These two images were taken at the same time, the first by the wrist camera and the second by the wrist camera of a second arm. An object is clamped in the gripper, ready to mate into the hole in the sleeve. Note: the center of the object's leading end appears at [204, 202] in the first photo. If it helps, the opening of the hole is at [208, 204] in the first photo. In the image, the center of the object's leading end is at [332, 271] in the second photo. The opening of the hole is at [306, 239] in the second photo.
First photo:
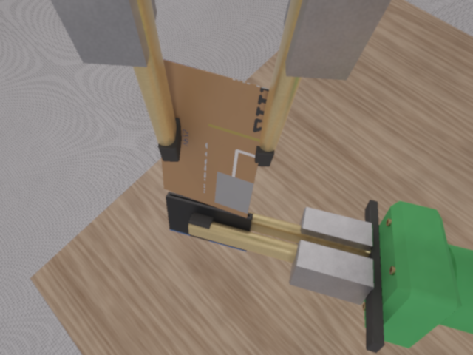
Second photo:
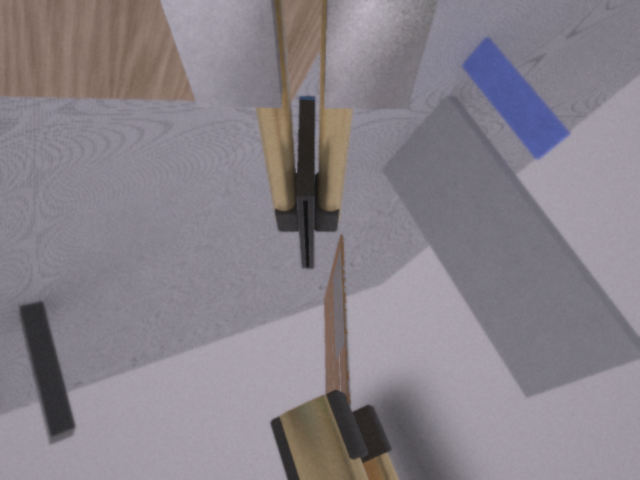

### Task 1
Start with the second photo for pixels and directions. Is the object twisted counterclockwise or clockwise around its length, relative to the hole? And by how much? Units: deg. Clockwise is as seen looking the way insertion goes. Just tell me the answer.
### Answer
Clockwise, 4°

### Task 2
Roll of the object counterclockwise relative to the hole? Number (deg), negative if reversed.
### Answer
-4

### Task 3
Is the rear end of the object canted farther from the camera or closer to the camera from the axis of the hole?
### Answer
Closer

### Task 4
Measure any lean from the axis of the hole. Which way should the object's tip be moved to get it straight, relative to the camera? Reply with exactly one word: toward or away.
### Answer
toward

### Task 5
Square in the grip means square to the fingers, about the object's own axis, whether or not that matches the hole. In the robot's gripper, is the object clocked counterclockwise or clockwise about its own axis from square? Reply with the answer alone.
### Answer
Clockwise

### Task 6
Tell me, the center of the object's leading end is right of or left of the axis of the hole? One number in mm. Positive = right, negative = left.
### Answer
9

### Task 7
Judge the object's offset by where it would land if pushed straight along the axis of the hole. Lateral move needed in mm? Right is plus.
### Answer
-9 mm

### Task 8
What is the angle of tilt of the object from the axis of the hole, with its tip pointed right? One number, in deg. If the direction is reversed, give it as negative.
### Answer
-1
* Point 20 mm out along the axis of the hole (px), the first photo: [209, 183]
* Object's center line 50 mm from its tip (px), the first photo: [207, 139]
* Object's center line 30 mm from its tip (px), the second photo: [334, 364]
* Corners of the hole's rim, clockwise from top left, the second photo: [303, 201], [307, 201], [309, 266], [306, 266]
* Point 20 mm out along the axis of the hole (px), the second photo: [305, 295]
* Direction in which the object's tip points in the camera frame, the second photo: [-0.01, -0.89, 0.46]
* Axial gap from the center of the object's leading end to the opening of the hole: 12 mm
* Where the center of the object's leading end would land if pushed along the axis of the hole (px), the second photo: [331, 239]
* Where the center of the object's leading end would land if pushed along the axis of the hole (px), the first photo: [204, 214]
